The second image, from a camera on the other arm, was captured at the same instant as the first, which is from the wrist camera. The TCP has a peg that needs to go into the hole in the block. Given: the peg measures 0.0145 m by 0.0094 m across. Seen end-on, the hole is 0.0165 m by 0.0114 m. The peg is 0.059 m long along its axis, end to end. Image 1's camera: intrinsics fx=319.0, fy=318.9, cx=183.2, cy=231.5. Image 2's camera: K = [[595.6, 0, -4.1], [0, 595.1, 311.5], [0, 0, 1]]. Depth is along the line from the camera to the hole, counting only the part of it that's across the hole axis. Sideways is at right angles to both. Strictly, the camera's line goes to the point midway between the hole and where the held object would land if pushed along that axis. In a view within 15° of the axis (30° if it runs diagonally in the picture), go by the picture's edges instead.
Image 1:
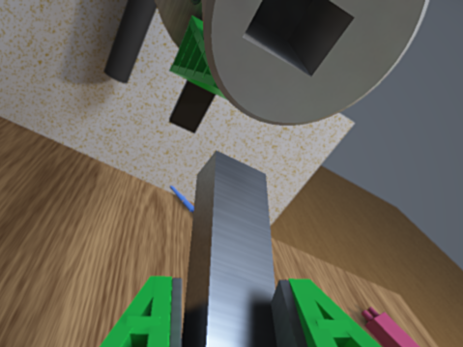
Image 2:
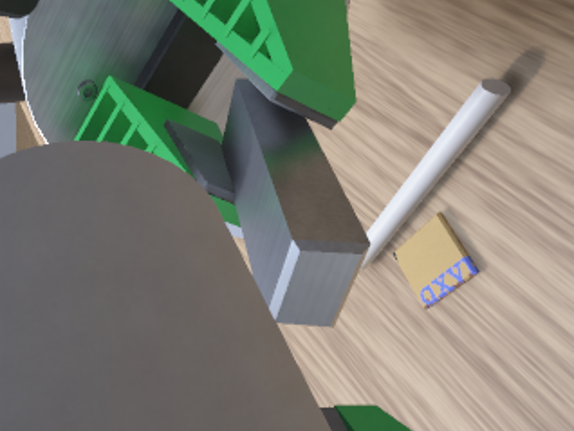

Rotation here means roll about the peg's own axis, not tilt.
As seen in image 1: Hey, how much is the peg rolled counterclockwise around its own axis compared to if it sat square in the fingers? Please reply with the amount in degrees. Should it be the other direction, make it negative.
-26
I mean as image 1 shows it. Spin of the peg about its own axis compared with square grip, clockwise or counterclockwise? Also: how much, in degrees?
26° clockwise
